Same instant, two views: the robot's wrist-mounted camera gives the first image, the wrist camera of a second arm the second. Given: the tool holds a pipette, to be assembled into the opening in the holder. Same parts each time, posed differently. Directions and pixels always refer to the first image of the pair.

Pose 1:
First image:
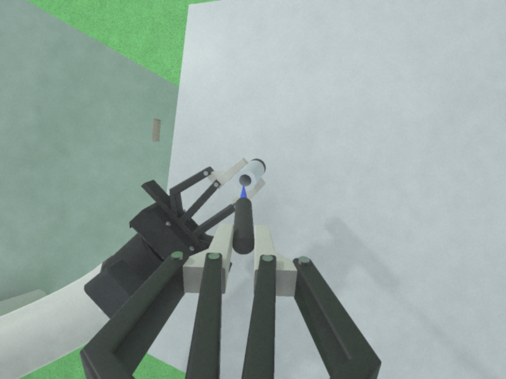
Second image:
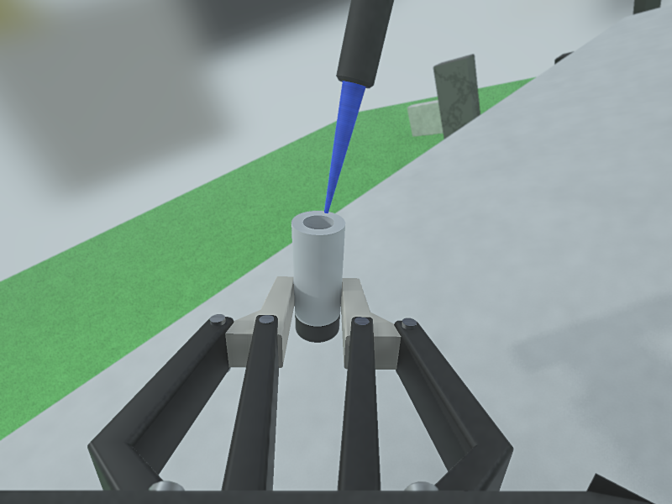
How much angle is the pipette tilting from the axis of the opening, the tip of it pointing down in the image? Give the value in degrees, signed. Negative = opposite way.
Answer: -1

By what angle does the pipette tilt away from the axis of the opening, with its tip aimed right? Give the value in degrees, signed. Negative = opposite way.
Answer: -14
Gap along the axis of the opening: 5.1 mm

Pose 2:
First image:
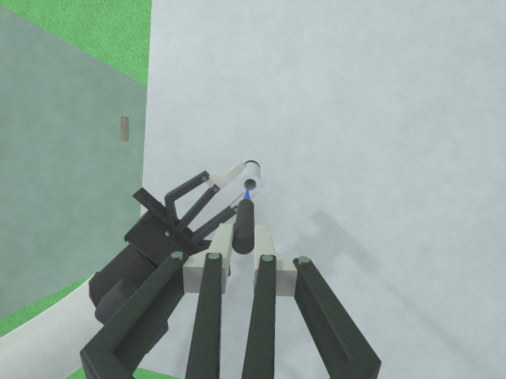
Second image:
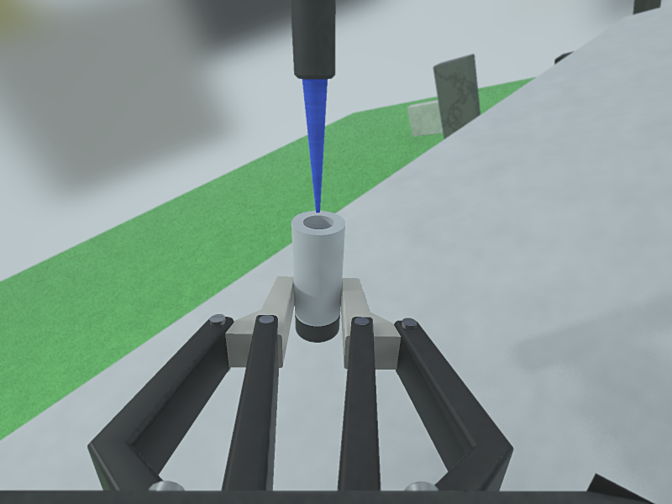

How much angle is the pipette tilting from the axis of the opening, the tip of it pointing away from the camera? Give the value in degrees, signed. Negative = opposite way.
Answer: +3

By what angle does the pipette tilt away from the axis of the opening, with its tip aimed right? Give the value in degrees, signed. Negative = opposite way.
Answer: 0
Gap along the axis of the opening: 5.4 mm

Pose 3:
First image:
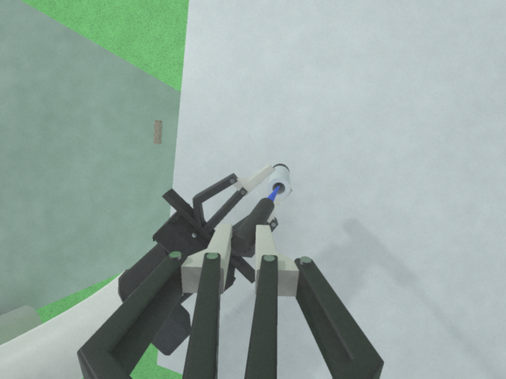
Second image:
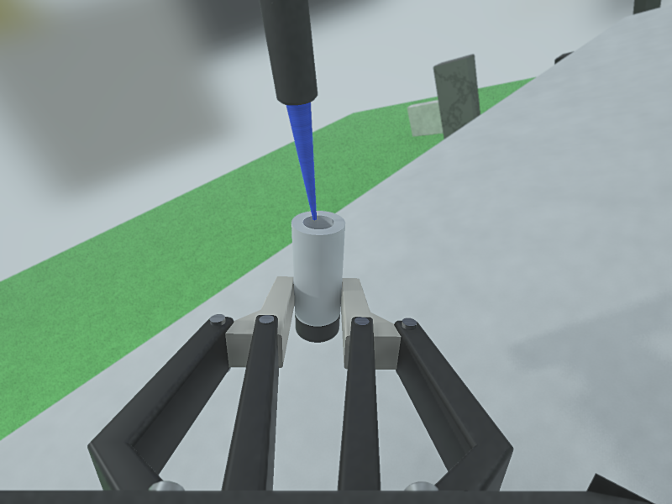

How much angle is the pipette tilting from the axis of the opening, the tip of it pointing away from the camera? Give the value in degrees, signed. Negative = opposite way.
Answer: -1

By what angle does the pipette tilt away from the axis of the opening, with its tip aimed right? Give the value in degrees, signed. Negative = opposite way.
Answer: +10
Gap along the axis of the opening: 0.6 mm

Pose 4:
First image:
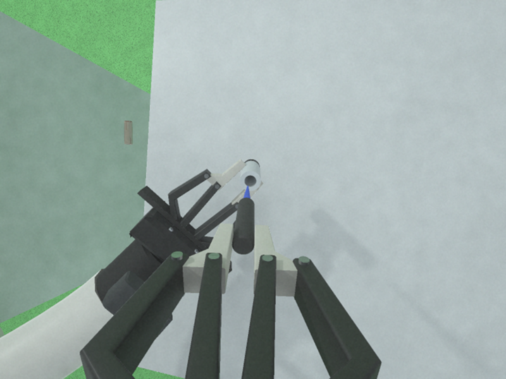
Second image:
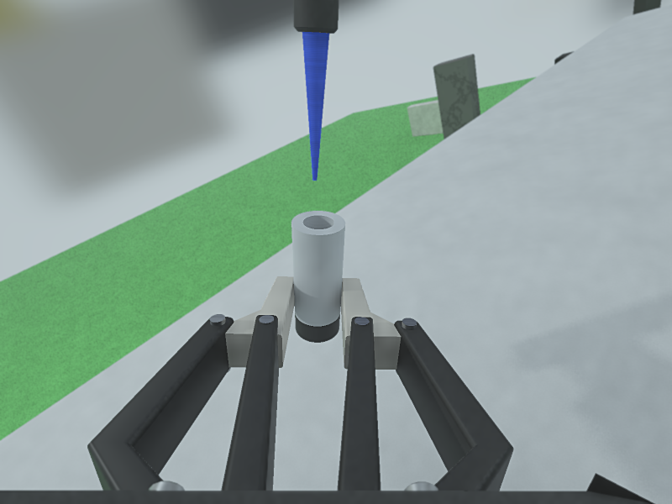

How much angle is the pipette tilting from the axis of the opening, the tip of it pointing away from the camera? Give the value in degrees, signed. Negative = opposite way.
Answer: 0

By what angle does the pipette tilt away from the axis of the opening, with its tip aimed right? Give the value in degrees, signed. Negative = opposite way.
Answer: 0
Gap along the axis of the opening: 16.4 mm

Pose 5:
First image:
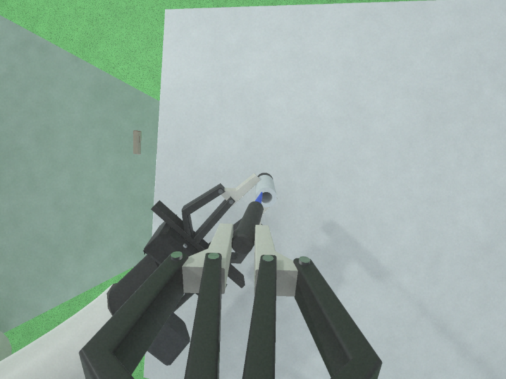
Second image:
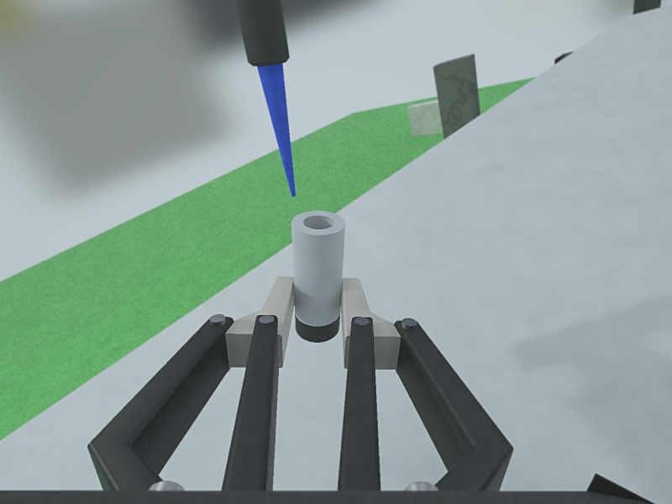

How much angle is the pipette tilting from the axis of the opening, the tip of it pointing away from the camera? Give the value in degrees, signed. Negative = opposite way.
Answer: +4

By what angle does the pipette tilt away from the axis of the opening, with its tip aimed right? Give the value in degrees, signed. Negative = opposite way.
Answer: +7
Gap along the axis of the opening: 8.9 mm
